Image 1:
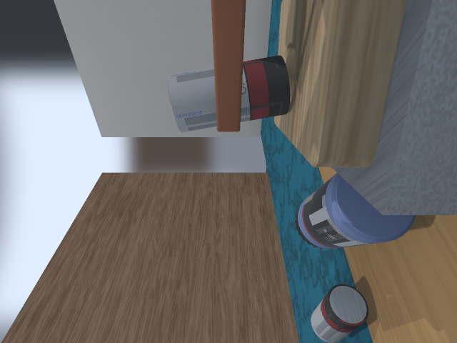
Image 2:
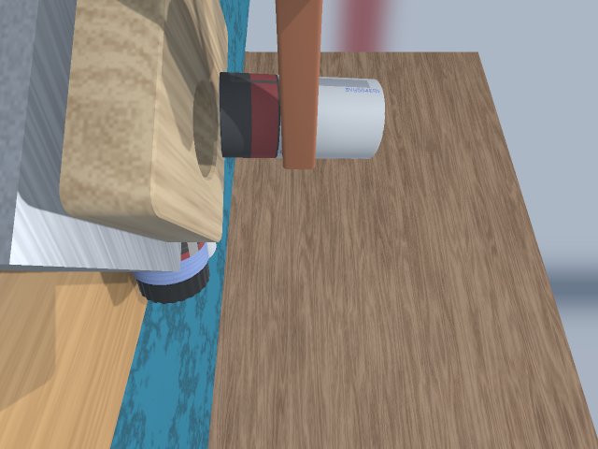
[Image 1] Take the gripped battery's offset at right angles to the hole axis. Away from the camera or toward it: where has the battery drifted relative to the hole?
Toward it
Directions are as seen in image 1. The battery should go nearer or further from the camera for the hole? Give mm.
Further, 6.6 mm.
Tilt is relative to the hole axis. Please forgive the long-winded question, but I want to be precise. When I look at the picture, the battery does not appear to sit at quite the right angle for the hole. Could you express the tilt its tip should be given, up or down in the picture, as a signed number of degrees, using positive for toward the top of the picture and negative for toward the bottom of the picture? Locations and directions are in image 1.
-9°
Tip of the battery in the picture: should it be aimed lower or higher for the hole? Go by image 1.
lower
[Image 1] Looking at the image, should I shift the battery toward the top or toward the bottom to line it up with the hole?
Shift it toward the top of the image.
